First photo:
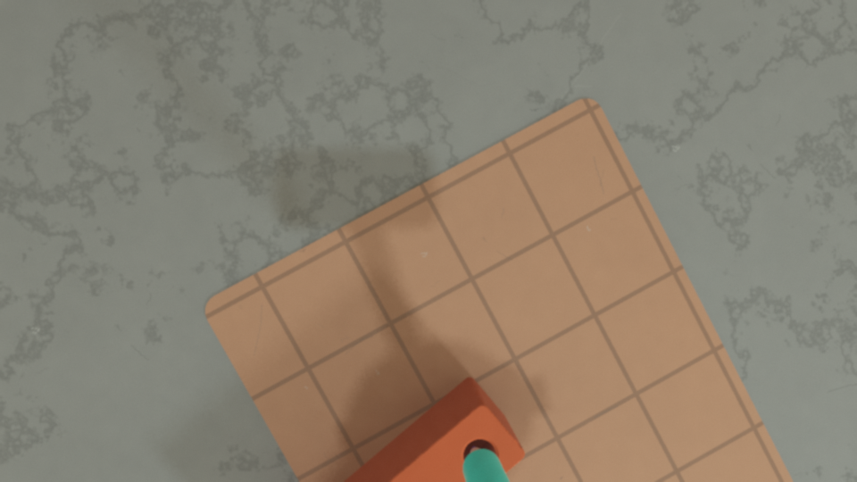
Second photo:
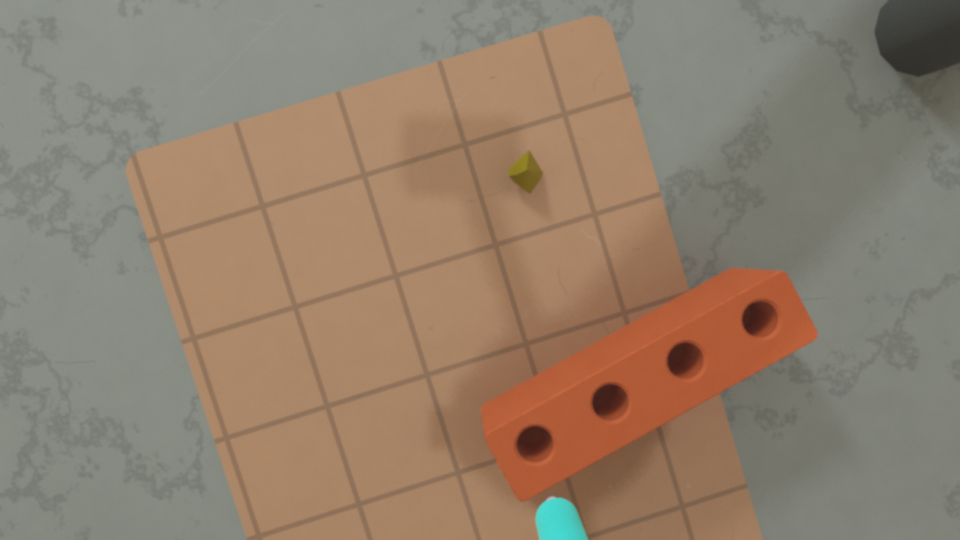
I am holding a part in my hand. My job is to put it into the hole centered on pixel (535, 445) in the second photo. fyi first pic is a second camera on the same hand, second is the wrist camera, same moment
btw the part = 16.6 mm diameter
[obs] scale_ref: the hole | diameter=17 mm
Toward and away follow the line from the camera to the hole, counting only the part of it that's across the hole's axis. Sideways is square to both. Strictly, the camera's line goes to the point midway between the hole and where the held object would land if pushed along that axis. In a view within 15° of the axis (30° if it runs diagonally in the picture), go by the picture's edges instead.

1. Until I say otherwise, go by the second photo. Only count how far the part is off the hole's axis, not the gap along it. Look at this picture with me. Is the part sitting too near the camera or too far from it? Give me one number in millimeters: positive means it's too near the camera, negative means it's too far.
-15 mm
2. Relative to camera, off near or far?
Far
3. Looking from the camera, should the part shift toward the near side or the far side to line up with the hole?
Near side
